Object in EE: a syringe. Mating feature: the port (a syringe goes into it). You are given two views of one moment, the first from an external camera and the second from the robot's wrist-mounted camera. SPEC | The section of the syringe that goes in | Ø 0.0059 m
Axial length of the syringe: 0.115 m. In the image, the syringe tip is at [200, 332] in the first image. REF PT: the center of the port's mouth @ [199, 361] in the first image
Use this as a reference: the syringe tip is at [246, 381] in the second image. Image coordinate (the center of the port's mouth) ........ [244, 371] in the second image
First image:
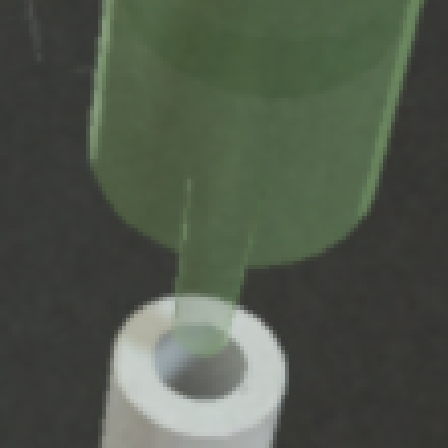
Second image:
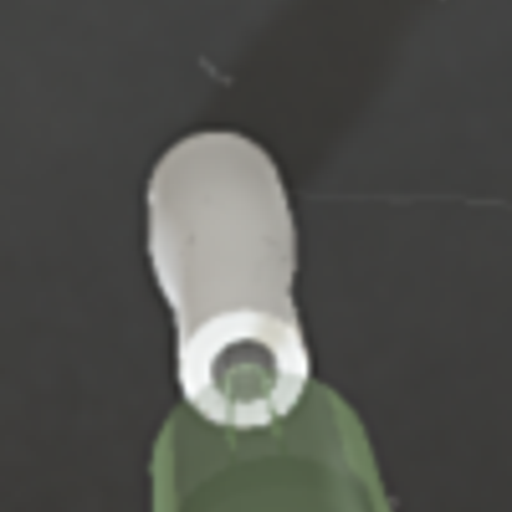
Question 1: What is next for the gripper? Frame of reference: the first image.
It's lined up and straight, so slide it straight in.
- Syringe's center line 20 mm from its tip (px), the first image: [227, 181]
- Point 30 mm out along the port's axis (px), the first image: [241, 132]
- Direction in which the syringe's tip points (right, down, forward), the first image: [0.03, 0.71, 0.71]
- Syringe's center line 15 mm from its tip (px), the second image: [255, 436]
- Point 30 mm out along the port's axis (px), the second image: [263, 484]
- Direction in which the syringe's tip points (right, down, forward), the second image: [-0.01, -0.41, 0.91]
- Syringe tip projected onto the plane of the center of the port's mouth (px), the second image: [244, 367]
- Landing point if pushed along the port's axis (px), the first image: [195, 361]
